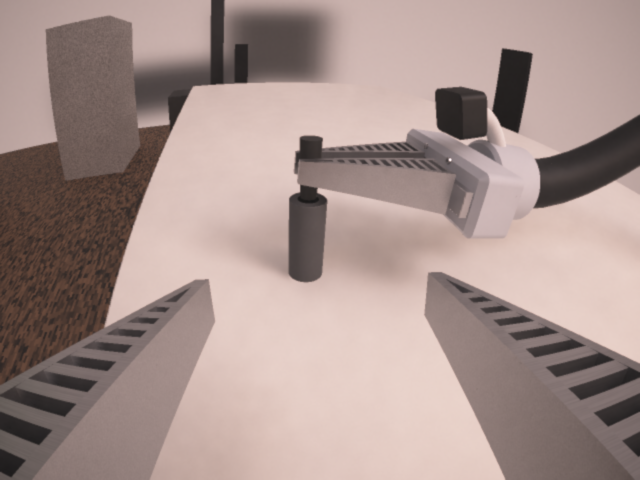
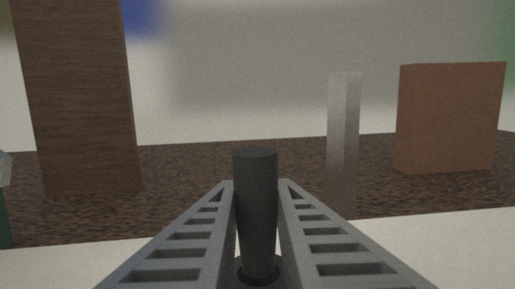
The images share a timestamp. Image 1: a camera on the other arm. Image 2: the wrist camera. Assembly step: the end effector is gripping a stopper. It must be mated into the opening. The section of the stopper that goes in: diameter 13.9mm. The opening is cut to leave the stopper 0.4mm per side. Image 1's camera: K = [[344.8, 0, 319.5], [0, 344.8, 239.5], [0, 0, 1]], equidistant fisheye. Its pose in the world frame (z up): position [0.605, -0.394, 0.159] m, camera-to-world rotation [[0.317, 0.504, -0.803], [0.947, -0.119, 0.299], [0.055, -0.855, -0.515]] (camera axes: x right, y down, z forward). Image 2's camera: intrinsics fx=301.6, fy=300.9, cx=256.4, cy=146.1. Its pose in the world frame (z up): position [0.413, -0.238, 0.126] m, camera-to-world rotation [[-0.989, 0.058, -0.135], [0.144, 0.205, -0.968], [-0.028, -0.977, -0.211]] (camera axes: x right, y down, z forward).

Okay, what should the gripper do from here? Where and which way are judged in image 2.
It's lined up and straight, so push it straight in.

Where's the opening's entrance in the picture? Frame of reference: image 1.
(308, 198)

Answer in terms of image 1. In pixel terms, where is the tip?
(308, 196)

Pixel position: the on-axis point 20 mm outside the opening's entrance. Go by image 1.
(309, 171)

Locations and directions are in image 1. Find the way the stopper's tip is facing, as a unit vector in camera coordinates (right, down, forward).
[-0.06, 0.86, 0.51]

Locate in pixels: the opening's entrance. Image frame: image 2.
(258, 272)

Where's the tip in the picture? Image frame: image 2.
(258, 268)

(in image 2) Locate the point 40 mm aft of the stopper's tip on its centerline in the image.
(254, 154)

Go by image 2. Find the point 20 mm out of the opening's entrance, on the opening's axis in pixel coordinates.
(256, 218)

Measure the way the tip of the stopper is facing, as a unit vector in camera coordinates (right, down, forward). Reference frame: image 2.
[0.03, 0.98, 0.21]

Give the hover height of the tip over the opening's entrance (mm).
1.6 mm

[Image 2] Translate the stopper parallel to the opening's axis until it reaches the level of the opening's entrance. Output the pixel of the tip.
(258, 272)

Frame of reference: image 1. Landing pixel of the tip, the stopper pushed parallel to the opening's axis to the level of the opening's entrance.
(308, 198)

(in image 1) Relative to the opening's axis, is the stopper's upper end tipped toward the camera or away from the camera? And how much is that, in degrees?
0°
